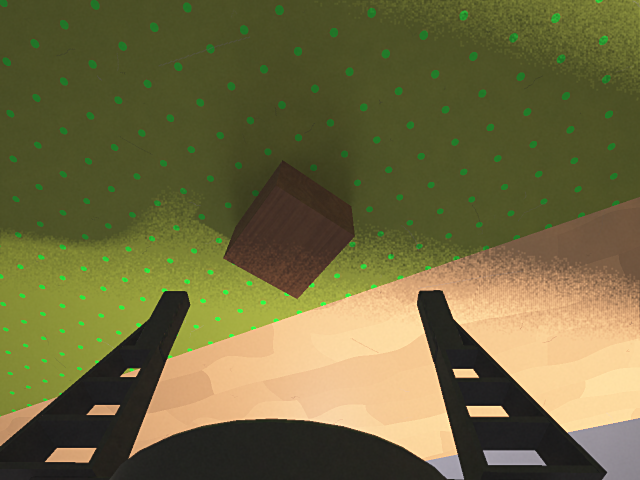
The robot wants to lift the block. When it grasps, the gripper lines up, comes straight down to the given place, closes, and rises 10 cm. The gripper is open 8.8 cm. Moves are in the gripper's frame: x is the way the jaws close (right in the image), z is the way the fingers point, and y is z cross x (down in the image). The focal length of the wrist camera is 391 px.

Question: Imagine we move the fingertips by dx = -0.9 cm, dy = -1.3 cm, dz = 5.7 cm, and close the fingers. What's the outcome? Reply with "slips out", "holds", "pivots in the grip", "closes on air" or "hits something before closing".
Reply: slips out

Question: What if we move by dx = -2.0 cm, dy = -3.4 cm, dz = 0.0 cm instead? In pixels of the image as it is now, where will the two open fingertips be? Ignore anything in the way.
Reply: [112, 222] and [369, 220]

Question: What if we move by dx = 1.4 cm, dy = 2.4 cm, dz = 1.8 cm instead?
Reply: [241, 312] and [434, 312]

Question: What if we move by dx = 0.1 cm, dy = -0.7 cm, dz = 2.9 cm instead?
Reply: [207, 243] and [408, 242]

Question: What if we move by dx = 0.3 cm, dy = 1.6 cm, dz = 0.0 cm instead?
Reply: [203, 327] and [419, 327]

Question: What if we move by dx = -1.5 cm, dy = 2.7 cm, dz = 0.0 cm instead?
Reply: [166, 346] and [374, 346]

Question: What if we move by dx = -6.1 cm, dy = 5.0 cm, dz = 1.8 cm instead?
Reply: [99, 351] and [274, 351]

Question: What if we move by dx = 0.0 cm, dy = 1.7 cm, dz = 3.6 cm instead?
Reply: [218, 276] and [398, 275]
